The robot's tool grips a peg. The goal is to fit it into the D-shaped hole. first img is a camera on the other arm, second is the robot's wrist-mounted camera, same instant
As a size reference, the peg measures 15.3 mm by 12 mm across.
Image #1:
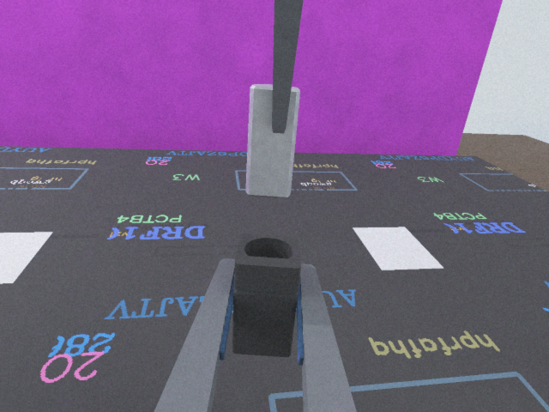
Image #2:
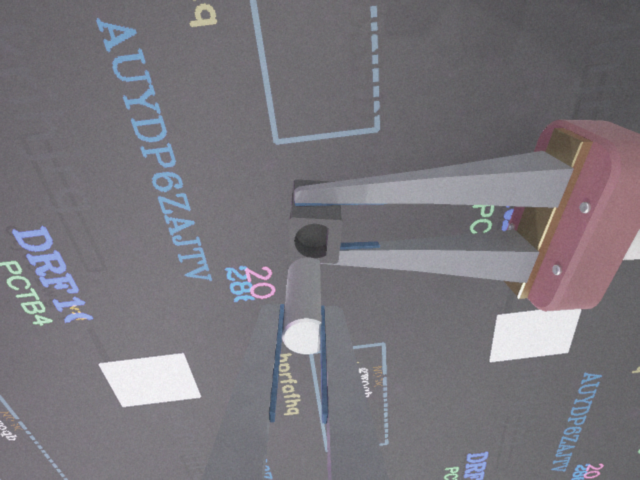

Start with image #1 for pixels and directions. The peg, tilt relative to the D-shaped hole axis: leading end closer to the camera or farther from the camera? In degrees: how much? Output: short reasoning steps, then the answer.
Leading end at [268, 193]
20 mm back along its center line: [272, 134]
If it were straight, that would be at [272, 134]
The difference has a component of 0.0 px closer to the camera
At about 0.65 px/mm, that's 0.0 / 0.65 = 0.0 mm
Its rear end leans asin(0.0 / 20) = 0° that way
Answer: 0 deg
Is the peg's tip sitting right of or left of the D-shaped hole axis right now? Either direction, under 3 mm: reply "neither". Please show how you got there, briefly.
Leading end at [268, 193], D-shaped hole at [268, 249]
Gap along the axis ≈ 20.3 mm
Pushed straight in, it lands at [264, 245]
Its miss has a component of 4.7 px left
Scale that way ≈ 2.78 px/mm
Offset = 4.7 / 2.78 = 1.7 mm
Answer: neither
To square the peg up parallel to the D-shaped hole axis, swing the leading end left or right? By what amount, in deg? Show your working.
Leading end at [268, 193]
20 mm back along its center line: [272, 134]
If it were straight, that would be at [272, 134]
The difference has a component of 0.0 px left
At about 3.13 px/mm, that's 0.0 / 3.13 = 0.0 mm
Its rear end leans asin(0.0 / 20) = 0° that way
Answer: 0 deg
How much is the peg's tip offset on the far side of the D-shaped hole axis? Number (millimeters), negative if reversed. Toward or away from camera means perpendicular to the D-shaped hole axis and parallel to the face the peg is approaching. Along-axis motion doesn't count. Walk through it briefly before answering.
Image #1: leading end at [268, 193], D-shaped hole at [268, 249]
Image #2: leading end at [307, 272], D-shaped hole at [314, 241]
Let g be the gap along the axis, d the offset away from image #1's camera, and s the offset to the right in image #1
s ≈ -1.7 mm
In image #1 it looks 18.9 mm out along the axis: 0.87 g + 0.5 d = 18.9
In image #2 it looks -2.7 mm across the axis (right is positive): -1.0 d + 0.06 s = -2.7
Solving: g = 20.2 mm, d = 2.6 mm
Answer: 2.6
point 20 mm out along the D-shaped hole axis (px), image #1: [272, 197]
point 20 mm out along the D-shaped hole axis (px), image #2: [314, 269]
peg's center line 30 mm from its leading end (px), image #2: [306, 327]
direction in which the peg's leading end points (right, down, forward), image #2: [-0.01, -0.53, 0.85]
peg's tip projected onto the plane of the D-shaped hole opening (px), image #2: [308, 244]
